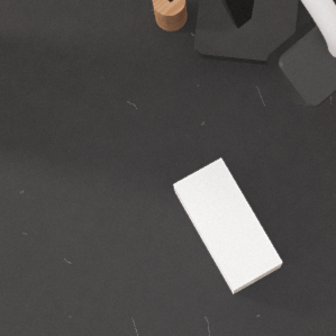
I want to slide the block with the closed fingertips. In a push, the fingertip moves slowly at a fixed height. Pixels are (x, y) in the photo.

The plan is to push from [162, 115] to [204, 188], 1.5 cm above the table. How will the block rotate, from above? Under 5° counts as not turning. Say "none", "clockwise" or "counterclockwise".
none
